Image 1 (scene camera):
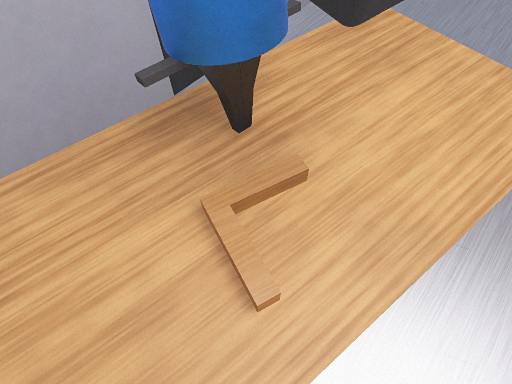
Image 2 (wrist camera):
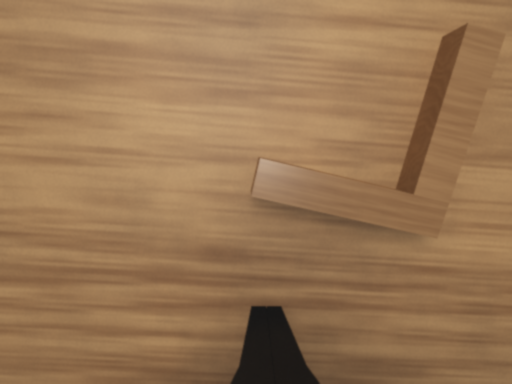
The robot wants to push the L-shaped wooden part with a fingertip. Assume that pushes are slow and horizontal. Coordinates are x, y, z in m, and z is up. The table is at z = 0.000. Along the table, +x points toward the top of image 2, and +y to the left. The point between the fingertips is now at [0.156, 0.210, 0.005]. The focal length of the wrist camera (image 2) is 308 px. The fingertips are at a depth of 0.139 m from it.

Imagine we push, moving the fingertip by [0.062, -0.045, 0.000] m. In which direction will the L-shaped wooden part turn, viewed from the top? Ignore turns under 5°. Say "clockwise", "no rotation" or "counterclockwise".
no rotation

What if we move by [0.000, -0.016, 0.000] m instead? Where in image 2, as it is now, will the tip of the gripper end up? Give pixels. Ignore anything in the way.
[300, 312]
